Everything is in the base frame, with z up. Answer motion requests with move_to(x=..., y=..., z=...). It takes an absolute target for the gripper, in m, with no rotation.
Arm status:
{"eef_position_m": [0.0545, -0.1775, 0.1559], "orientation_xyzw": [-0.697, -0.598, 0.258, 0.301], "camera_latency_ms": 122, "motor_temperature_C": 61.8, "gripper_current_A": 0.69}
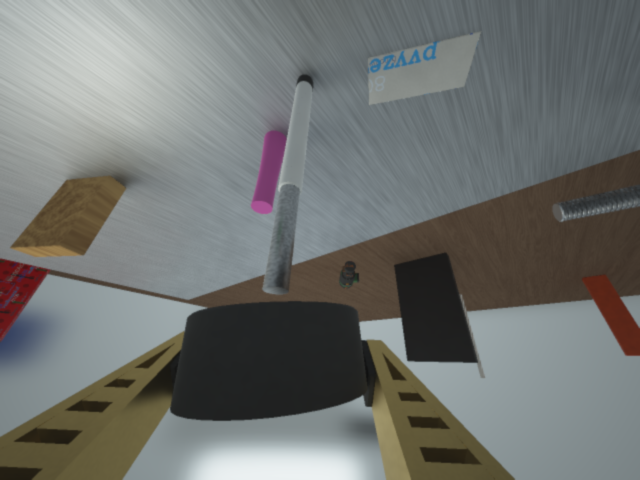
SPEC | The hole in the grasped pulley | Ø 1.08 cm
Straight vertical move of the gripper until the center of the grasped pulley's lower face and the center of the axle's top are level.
move_to(x=0.0545, y=-0.1775, z=0.1479)
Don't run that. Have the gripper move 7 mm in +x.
move_to(x=0.0615, y=-0.1775, z=0.1559)
